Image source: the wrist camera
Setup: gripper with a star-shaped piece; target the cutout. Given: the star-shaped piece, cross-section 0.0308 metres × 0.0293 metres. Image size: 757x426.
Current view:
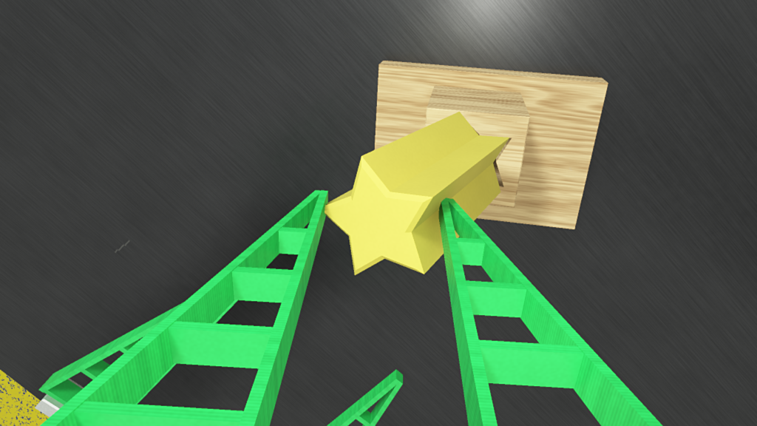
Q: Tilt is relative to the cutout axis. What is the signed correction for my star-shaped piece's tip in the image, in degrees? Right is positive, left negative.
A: -17.2°
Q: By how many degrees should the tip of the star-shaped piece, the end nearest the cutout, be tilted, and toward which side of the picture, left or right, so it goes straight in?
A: 17.2° to the left
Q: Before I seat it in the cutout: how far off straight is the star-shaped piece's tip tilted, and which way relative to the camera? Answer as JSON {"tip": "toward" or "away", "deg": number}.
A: {"tip": "away", "deg": 4.8}
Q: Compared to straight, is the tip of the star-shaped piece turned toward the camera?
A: No
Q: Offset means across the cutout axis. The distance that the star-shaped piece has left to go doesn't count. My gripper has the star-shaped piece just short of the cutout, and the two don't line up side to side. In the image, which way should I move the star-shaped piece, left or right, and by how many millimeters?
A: Right, 1 mm
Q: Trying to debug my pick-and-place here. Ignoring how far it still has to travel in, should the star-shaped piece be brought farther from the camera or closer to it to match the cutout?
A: Farther
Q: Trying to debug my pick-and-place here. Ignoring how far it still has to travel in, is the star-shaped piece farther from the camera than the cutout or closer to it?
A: Closer
